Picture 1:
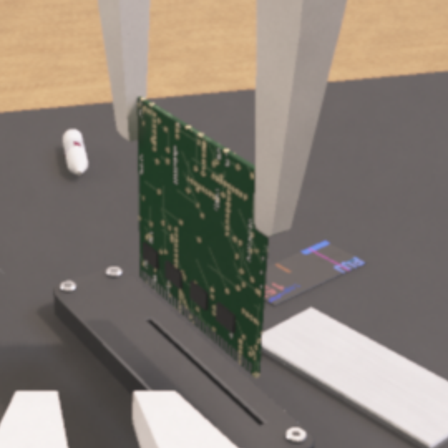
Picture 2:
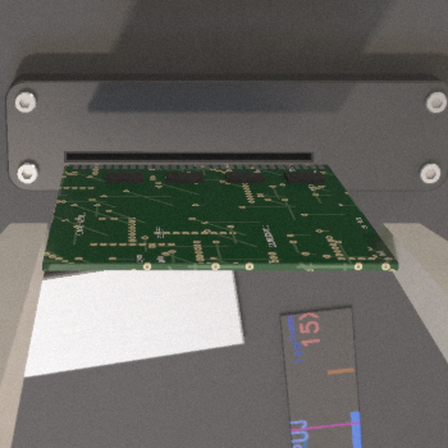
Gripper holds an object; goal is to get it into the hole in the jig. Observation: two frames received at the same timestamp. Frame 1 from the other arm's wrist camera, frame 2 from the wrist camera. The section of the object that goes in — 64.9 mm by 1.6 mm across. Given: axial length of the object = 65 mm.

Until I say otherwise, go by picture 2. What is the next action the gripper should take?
Move the object 1.2 mm to the left and 2.2 mm away from the viewer. Then guide it straight in.
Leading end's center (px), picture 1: x=195, y=323
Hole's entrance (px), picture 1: x=201, y=366
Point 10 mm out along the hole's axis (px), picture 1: x=202, y=341
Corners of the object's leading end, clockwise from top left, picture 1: x=141, y=279, x=145, y=278, x=257, y=374, x=252, y=376
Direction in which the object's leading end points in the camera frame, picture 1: [0.09, 0.83, 0.56]
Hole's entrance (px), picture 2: x=189, y=156
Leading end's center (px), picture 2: x=196, y=167
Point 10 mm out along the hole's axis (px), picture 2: x=191, y=167
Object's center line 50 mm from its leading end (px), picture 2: x=213, y=238
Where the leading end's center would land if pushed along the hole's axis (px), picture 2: x=191, y=148
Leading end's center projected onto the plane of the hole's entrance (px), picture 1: x=193, y=368
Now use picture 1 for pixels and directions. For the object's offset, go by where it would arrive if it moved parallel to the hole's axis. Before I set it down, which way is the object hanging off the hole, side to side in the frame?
Left
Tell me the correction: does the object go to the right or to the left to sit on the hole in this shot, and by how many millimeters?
To the right, 2.4 millimeters
